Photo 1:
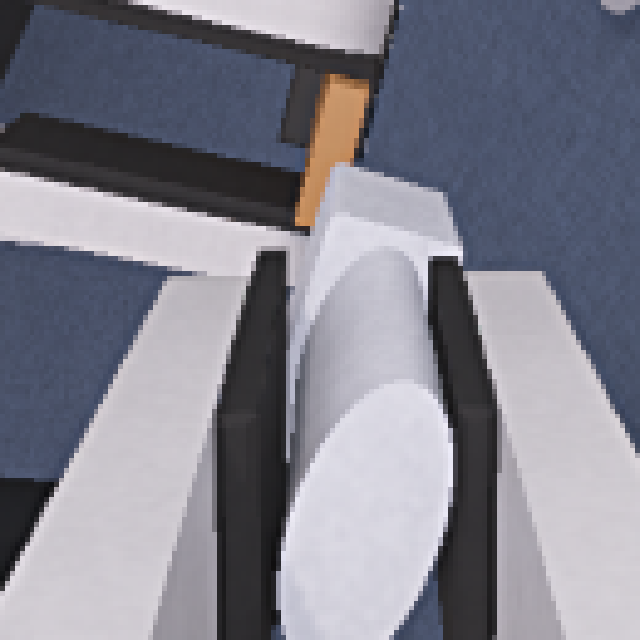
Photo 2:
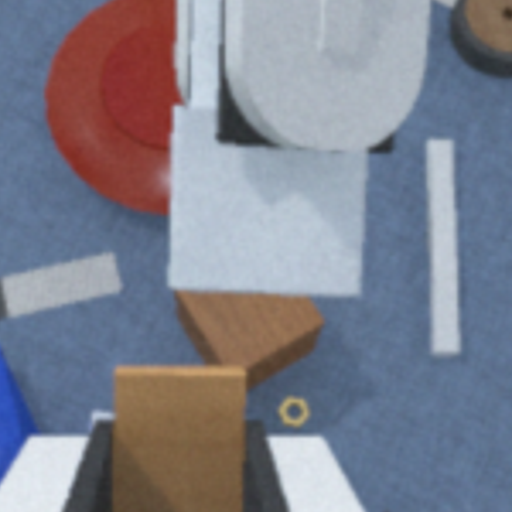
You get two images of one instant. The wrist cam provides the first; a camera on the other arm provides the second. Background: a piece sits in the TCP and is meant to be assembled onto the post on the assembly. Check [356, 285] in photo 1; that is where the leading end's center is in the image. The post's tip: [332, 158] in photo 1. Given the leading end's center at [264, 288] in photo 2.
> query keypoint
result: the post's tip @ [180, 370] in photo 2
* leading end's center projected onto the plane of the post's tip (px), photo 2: [261, 363]
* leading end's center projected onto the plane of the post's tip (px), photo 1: [356, 261]
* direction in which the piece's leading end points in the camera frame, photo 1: [-0.14, -0.15, 0.98]
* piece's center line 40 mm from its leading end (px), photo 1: [365, 519]
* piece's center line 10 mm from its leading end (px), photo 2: [268, 182]
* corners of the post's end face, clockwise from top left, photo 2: [116, 366], [243, 367], [245, 375], [114, 373]
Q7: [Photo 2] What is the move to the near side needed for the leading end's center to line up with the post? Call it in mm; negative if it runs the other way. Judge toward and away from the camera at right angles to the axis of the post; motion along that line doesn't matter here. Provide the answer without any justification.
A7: 4
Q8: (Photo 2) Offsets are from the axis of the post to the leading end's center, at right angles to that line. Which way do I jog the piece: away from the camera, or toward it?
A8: toward
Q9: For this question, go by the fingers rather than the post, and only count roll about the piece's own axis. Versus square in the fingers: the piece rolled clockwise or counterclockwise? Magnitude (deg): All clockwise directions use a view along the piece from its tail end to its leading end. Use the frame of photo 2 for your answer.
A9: clockwise, 17.2°
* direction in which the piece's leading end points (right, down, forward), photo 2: [-0.05, 0.99, 0.14]
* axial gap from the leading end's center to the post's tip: 7 mm
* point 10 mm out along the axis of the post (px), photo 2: [182, 261]
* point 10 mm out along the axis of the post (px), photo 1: [330, 183]
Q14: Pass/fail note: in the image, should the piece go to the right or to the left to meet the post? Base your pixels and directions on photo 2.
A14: To the left
